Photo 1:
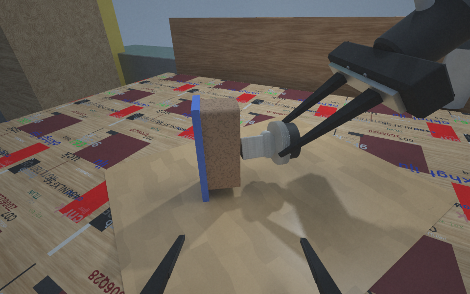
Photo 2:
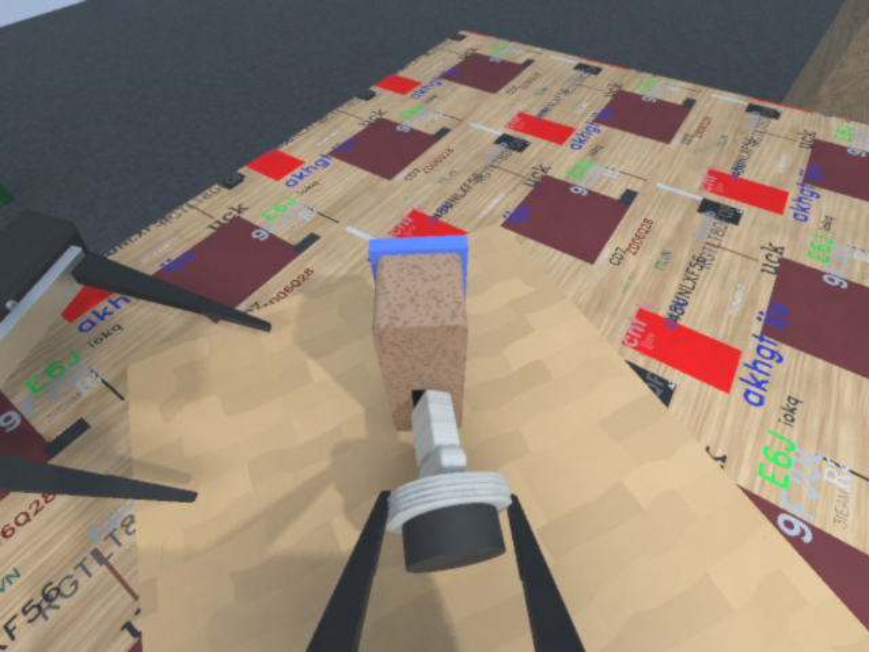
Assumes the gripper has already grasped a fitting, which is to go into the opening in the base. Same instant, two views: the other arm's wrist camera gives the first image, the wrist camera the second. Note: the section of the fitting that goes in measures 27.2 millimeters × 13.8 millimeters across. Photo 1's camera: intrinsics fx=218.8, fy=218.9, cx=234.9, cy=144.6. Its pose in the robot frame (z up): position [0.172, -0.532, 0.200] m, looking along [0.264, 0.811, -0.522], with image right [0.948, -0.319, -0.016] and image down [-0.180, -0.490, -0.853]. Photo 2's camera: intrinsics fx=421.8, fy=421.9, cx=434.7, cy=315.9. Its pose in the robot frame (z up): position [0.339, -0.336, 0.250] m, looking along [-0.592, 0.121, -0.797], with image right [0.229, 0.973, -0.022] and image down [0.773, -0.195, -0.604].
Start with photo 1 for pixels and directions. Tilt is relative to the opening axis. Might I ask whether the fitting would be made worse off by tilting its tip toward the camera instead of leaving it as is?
Yes

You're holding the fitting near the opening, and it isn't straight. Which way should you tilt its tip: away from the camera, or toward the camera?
away

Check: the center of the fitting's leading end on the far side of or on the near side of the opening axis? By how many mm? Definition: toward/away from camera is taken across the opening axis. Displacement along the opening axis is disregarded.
near side, 2 mm

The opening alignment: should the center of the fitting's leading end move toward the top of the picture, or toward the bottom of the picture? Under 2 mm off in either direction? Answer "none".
down

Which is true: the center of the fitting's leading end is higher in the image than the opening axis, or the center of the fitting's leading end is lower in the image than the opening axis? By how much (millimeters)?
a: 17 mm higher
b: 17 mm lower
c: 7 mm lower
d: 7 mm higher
d

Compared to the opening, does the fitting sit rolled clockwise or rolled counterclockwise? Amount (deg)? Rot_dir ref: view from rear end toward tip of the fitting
clockwise, 19.8°

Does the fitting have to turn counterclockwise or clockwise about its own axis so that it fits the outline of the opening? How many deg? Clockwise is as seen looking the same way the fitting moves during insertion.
counterclockwise, 19.8°

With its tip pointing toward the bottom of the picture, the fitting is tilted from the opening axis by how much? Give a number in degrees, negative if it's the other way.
3.8
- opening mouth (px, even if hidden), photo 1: (238, 154)
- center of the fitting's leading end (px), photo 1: (240, 148)
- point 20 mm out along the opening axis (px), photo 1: (254, 152)
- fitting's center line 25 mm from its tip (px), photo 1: (260, 145)
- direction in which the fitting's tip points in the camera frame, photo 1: [-0.97, 0.14, -0.20]
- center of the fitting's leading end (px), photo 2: (430, 402)
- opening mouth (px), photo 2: (426, 401)
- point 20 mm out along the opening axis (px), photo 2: (427, 439)
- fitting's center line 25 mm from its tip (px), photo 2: (438, 452)
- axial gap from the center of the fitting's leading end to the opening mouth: 4 mm
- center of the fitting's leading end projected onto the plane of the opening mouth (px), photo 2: (430, 395)
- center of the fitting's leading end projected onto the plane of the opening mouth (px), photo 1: (237, 148)

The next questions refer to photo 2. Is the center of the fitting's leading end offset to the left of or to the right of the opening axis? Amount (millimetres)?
right, 2 mm

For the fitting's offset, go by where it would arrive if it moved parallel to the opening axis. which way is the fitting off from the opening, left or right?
right
